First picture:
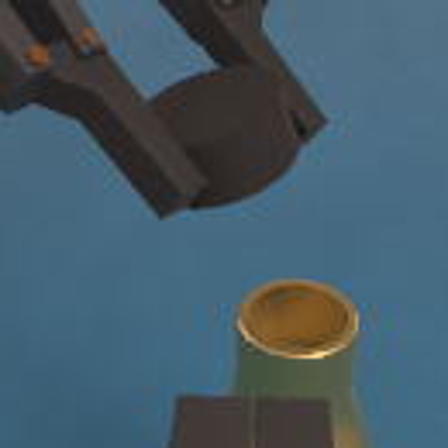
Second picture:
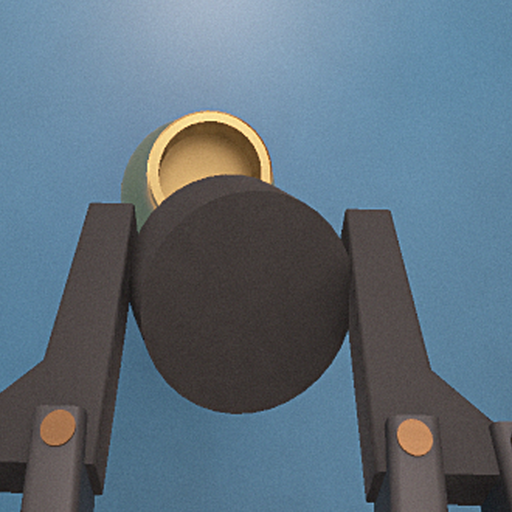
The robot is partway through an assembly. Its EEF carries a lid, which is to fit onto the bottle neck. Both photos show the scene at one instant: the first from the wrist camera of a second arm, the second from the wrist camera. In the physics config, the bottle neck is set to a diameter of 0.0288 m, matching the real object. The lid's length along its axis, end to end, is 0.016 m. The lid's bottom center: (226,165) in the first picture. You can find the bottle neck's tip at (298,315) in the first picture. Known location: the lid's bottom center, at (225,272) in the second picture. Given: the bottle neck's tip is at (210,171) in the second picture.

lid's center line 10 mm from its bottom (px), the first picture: (213,128)
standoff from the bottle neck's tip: 33.2 mm
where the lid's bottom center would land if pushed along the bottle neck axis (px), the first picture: (223,280)

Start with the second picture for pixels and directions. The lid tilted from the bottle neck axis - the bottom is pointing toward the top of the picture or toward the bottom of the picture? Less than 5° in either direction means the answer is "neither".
up

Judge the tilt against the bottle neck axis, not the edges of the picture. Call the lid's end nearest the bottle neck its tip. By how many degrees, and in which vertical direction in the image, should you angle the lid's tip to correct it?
16° down

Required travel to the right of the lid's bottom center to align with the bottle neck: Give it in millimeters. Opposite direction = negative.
-0.6

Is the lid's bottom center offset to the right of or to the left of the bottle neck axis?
right
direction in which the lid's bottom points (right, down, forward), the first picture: [0.29, 0.83, 0.47]

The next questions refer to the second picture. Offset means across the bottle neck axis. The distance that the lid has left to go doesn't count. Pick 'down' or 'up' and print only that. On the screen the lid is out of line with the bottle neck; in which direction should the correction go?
up

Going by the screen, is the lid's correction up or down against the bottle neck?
The correction is up on the screen.
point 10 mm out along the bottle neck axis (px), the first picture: (300,281)
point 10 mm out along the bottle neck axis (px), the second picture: (213,166)
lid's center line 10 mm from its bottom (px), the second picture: (240,289)

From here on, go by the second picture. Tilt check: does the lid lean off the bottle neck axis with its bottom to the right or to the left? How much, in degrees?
left, 10°

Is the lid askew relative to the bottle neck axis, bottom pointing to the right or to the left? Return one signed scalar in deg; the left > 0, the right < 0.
10
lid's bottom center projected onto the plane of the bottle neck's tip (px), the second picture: (212,271)

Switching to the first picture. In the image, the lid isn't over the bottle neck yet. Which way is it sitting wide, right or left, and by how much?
Left, 18.1 mm

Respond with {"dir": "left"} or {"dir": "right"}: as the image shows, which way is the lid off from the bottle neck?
{"dir": "left"}
